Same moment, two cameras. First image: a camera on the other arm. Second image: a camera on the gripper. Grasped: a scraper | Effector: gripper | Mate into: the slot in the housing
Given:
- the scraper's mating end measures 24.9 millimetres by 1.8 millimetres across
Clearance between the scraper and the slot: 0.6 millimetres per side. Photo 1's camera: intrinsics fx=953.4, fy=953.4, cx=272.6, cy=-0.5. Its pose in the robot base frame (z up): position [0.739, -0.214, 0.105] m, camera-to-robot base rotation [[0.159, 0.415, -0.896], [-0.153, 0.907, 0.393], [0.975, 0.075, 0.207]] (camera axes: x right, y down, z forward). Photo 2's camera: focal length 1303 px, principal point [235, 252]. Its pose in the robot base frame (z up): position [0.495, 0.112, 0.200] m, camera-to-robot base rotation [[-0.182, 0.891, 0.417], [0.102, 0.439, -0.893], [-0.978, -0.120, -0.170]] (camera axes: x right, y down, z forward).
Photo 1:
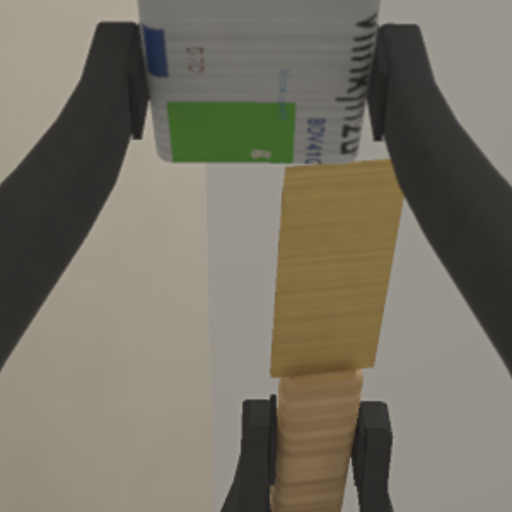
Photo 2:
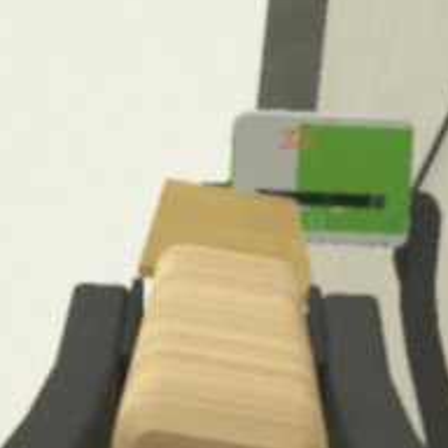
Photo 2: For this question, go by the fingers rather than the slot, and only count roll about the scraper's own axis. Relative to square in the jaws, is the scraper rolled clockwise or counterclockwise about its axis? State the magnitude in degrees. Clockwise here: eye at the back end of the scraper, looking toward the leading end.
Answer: clockwise, 7.6°
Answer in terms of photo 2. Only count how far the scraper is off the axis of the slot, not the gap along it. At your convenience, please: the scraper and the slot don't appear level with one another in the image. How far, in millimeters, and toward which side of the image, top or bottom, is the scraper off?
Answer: Toward the top, 2 mm
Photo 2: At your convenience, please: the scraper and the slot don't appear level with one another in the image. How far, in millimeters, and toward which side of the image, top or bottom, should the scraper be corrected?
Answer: Toward the bottom, 2 mm
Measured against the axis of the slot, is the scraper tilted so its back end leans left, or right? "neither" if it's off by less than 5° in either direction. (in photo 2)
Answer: neither
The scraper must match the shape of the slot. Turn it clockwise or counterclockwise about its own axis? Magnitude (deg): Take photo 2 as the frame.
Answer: counterclockwise, 7.6°
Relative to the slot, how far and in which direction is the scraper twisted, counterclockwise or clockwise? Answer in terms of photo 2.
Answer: It's twisted 7.6° clockwise.
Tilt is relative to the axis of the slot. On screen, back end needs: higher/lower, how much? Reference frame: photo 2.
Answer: Higher, 11.1°
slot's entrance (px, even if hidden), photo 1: [257, 124]
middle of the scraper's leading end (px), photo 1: [347, 163]
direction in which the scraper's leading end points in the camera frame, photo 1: [0.04, -0.81, -0.59]
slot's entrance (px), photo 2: [320, 199]
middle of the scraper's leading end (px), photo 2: [230, 190]
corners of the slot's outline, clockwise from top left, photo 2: [255, 188], [385, 194], [385, 209], [254, 203]
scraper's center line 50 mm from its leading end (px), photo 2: [227, 253]
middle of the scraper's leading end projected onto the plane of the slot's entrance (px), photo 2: [232, 191]
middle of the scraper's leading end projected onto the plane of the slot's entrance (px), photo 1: [353, 121]
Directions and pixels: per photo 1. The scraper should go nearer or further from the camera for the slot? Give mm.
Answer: Nearer, 2 mm.
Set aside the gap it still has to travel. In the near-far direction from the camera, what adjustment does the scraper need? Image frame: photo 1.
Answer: Move it nearer the camera.
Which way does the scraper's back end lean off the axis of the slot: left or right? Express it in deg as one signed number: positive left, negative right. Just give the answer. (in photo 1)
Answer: +0.6
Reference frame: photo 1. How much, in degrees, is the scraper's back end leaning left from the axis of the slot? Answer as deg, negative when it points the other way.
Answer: +0.6
